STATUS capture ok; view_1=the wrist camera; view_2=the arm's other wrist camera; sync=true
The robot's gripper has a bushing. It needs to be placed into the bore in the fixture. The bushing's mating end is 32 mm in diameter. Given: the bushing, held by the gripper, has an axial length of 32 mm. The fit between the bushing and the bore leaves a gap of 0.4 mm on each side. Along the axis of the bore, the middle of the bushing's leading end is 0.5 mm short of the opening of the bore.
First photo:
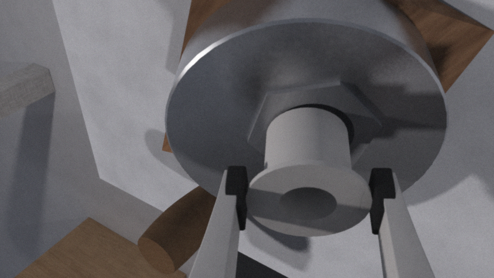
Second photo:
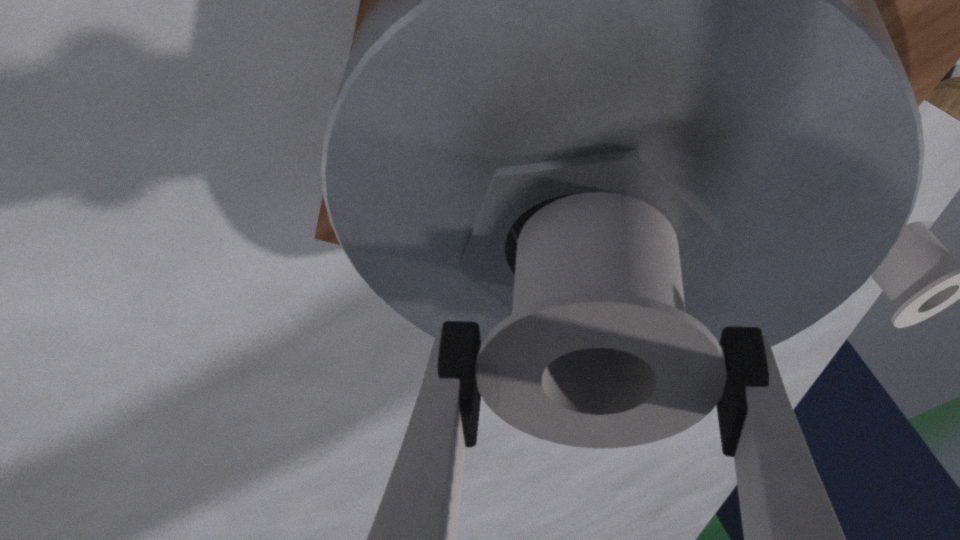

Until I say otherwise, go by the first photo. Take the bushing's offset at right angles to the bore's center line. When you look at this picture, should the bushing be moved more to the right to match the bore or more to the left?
right
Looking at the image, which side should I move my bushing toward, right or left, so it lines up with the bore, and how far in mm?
Right, 2.2 mm
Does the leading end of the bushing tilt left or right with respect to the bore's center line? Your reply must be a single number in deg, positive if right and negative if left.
0.1
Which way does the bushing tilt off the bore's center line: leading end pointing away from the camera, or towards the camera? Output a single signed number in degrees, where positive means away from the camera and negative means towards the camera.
-1.3
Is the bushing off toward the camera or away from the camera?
away from the camera
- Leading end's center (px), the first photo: (306, 137)
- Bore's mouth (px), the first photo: (312, 134)
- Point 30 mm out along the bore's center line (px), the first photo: (314, 196)
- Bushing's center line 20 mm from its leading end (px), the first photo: (307, 176)
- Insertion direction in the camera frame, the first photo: [0.08, -0.71, 0.70]
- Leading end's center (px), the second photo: (596, 251)
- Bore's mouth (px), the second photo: (585, 252)
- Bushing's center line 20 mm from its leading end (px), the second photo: (597, 329)
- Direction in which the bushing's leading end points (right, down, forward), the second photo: [0.08, -0.73, 0.68]
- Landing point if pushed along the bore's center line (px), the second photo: (596, 249)
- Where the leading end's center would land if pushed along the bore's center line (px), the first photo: (306, 136)
